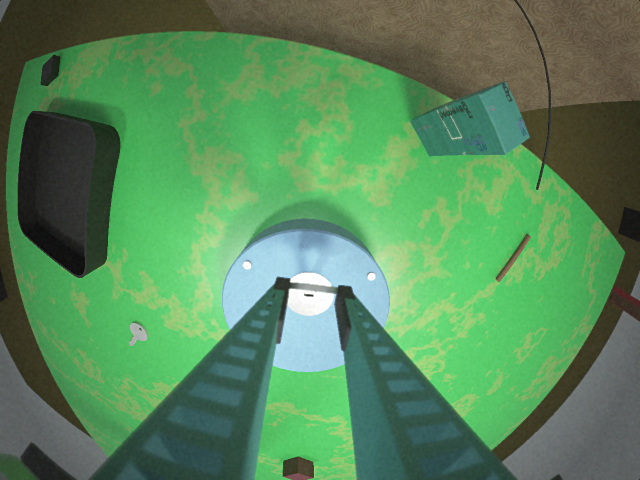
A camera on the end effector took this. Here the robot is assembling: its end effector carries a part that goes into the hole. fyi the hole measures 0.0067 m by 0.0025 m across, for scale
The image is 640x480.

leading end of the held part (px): (308, 290)
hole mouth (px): (308, 295)
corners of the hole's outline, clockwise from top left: (303, 293), (314, 294), (313, 297), (303, 296)
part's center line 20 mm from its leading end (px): (311, 289)
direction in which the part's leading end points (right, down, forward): [-0.12, 0.23, 0.97]
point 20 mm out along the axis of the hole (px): (308, 312)
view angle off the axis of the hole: 29 deg
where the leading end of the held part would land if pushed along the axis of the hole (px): (308, 287)
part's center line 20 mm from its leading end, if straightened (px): (308, 307)
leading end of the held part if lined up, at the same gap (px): (308, 298)

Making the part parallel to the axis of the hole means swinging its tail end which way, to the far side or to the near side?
far side

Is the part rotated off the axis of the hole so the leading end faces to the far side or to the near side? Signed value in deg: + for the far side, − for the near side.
30

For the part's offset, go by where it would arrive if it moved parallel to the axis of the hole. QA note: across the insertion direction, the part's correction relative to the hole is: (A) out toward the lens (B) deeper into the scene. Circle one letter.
B

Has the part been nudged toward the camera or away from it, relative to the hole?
Toward it

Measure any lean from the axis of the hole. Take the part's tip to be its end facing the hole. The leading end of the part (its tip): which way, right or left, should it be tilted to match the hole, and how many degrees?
Right, 4°

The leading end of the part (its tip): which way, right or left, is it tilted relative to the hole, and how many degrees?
Left, 4°
